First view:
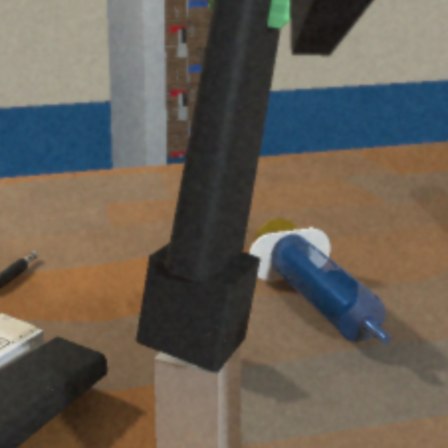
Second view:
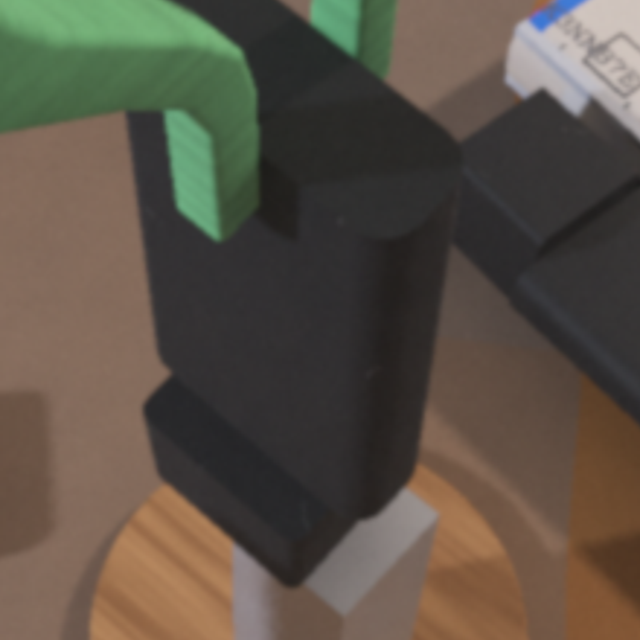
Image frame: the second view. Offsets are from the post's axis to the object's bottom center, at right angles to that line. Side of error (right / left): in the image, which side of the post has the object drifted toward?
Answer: Left
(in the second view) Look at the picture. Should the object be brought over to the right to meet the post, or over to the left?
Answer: right
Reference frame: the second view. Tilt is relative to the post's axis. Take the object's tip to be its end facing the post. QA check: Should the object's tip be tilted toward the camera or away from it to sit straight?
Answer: The tip should be tilted 10° toward the camera.
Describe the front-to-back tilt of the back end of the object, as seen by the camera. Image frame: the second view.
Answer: Leaning toward the camera
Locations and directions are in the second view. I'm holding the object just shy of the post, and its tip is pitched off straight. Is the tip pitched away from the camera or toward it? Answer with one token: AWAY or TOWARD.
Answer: AWAY
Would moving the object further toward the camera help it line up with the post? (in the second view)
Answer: Yes
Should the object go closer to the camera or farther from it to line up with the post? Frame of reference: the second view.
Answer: Closer
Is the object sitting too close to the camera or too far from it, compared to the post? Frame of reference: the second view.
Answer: Too far
